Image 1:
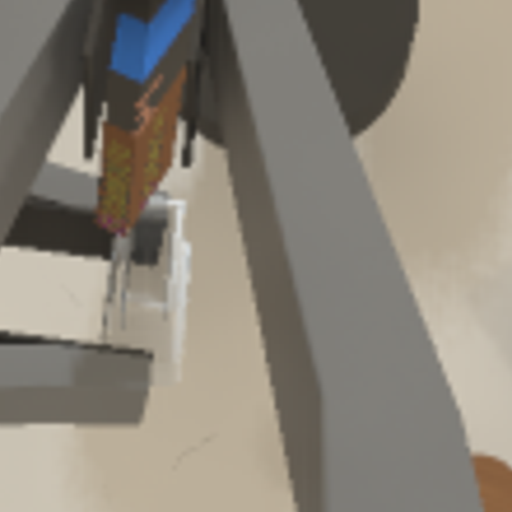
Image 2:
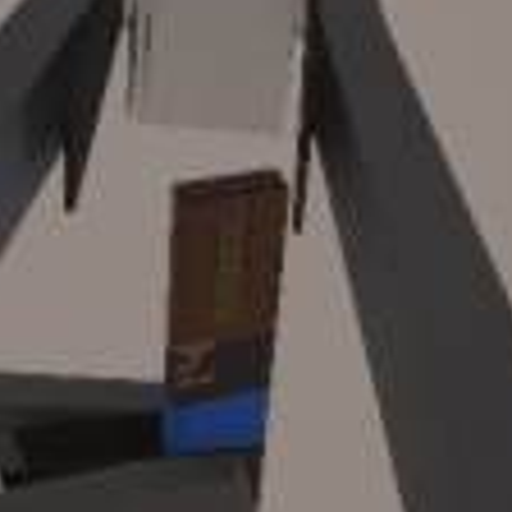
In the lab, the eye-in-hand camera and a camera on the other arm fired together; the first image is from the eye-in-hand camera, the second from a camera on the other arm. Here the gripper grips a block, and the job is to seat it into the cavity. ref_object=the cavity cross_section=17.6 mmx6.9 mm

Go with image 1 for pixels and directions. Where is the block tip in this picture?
(134, 195)
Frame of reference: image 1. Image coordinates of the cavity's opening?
(147, 251)
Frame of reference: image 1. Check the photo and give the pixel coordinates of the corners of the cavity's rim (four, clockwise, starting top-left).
(132, 204), (173, 208), (164, 299), (121, 296)
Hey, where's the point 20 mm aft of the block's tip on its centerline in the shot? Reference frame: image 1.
(143, 120)
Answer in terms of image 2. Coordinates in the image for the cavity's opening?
(208, 110)
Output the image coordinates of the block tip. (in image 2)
(231, 184)
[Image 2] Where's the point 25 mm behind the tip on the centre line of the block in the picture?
(222, 317)
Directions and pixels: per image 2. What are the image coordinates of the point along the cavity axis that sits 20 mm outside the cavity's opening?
(201, 229)
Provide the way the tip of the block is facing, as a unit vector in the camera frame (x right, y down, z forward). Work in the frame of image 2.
[0.05, -0.81, -0.58]
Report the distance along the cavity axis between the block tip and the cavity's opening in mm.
10.0 mm
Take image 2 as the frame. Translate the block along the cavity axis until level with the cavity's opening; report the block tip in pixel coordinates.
(235, 122)
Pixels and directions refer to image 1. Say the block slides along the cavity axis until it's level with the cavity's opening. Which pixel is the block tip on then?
(133, 228)
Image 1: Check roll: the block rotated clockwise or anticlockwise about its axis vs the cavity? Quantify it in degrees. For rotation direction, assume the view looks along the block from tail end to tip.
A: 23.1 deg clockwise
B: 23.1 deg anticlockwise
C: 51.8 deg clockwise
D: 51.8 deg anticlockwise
A
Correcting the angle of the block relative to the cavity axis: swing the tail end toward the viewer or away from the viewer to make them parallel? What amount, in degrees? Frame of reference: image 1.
0.2 deg away
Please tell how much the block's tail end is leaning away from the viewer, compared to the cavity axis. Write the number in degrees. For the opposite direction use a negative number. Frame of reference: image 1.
-0.2
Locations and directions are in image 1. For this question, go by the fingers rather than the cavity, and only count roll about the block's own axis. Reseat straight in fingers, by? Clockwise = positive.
-23.1°
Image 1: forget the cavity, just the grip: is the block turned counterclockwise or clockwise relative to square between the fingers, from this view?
clockwise
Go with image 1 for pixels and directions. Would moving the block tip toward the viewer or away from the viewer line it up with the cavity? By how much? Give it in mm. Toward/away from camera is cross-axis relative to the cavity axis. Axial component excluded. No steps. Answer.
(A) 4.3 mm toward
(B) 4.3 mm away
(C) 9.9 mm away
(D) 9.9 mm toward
A
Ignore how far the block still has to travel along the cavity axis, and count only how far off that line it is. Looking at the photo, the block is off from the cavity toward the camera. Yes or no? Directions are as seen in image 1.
No
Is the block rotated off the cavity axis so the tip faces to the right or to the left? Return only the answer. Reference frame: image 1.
left
